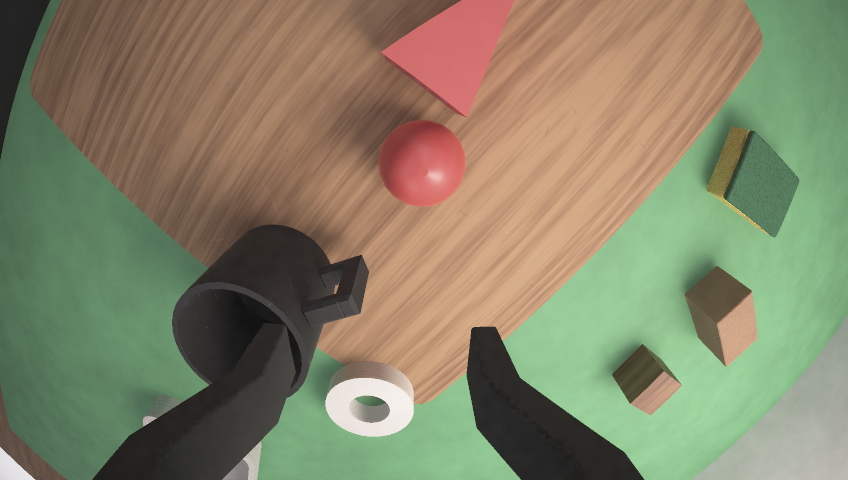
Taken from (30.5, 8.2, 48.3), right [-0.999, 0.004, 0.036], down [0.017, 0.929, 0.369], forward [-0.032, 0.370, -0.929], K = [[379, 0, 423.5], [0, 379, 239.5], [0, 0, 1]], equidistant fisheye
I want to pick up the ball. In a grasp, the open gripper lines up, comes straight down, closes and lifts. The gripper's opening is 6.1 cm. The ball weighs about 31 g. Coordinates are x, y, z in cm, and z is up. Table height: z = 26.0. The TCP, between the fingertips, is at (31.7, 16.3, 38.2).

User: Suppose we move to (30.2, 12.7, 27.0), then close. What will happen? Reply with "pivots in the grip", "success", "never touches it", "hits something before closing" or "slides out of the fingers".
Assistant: success
